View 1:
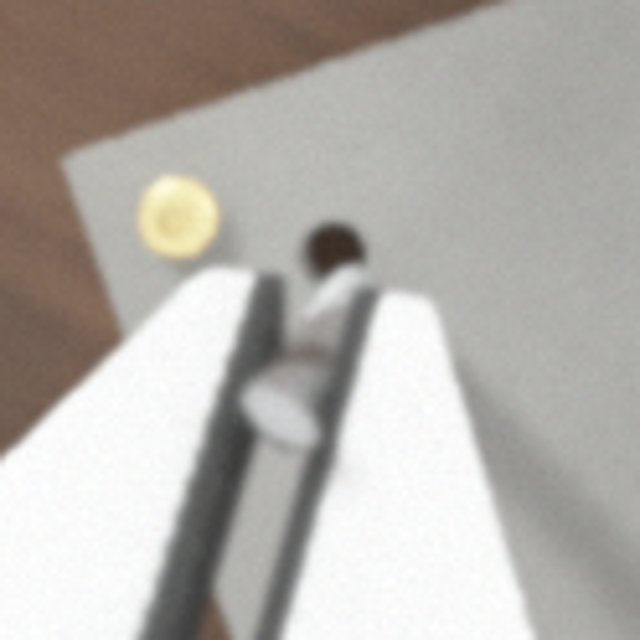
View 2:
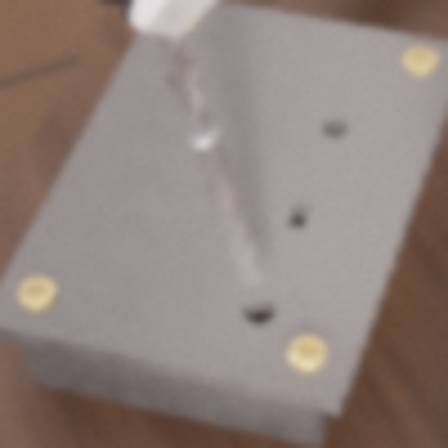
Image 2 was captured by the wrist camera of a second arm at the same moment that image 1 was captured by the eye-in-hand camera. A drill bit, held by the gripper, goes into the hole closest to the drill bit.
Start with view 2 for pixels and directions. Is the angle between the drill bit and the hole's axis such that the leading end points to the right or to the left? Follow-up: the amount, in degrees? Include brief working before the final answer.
Leading end at (254, 276)
30 mm back along its center line: (186, 88)
If it were straight, that would be at (232, 78)
The difference has a component of 47.3 px to the left
At about 9.89 px/mm, that's 47.3 / 9.89 = 4.8 mm
Its back end leans asin(4.8 / 30) = 9° that way, so its leading end points to the right
Final answer: 9° right
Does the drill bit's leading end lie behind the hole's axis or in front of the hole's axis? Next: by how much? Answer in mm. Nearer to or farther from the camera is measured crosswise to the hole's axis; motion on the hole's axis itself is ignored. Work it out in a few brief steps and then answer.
View 2: leading end at (254, 276), hole at (260, 310)
View 1: leading end at (355, 296), hole at (332, 256)
Let g be the gap along the axis, d the offset away from view 2's camera, and s the offset to the right in view 2
s ≈ -0.3 mm
In view 2 it looks 4.0 mm out along the axis: 0.65 g + 0.76 d = 4.0
In view 1 it looks 2.5 mm across the axis (right is positive): 0.99 d - 0.11 s = 2.5
Solving: g = 3.2 mm, d = 2.5 mm
Final answer: 2.5 mm behind
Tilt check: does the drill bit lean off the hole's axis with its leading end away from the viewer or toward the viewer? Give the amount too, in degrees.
1° away
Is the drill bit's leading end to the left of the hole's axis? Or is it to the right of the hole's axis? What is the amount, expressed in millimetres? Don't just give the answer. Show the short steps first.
Leading end at (254, 276), hole at (260, 310)
Gap along the axis ≈ 3.3 mm
Pushed straight in, it lands at (256, 294)
Its miss has a component of 2.4 px to the left
Scale that way ≈ 8.29 px/mm
Offset = 2.4 / 8.29 = 0.3 mm
Final answer: 0.3 mm left
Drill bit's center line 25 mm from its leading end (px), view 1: (327, 341)
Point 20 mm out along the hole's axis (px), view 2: (247, 190)
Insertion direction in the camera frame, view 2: [0.01, 0.54, 0.84]
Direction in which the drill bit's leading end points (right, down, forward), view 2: [0.17, 0.51, 0.85]
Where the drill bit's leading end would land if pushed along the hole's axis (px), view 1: (364, 284)
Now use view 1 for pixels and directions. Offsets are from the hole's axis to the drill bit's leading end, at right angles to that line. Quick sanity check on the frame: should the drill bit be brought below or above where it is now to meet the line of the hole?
Above
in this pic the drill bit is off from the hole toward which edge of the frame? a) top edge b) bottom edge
b
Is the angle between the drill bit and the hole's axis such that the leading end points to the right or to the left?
Left
